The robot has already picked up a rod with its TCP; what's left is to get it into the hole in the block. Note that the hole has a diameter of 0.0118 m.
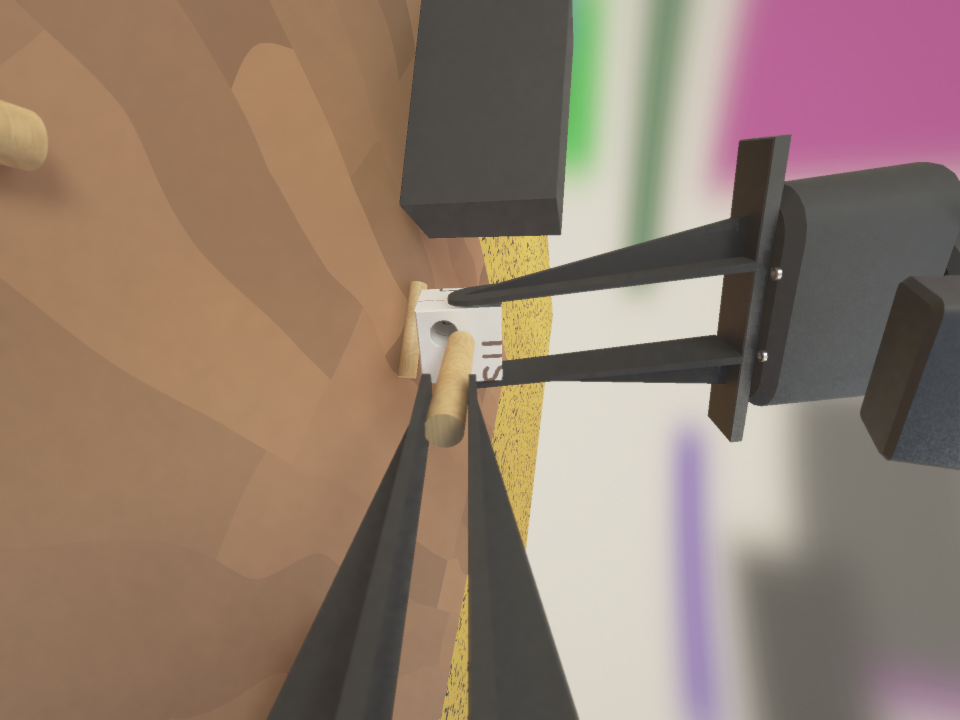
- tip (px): (461, 343)
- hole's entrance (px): (443, 334)
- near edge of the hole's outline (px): (444, 320)
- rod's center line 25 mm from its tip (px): (455, 370)
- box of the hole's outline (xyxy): [429, 320, 457, 347]
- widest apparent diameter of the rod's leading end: 28 px
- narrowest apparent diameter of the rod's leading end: 25 px
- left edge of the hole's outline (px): (429, 332)
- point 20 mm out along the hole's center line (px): (441, 354)
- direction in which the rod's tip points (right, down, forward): [0.04, -0.43, 0.90]
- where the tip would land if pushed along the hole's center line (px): (461, 343)
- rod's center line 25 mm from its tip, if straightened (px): (460, 370)
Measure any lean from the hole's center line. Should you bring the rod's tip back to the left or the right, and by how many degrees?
The left, 4°
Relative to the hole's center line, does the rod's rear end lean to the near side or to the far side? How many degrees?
0°
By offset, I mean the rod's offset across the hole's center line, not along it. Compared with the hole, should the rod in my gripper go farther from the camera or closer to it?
It should go closer to the camera.
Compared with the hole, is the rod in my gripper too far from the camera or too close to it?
It's too far from the camera.
